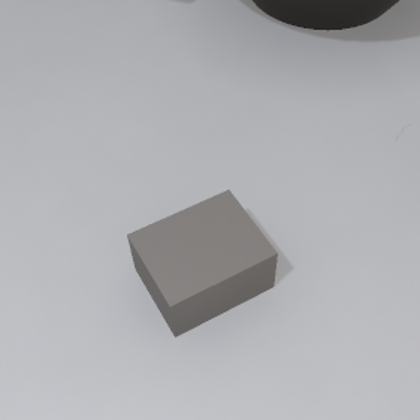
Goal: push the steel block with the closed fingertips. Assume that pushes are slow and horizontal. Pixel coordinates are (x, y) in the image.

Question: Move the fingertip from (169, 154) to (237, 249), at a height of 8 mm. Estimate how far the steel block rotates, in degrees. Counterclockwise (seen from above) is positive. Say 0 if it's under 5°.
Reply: -45
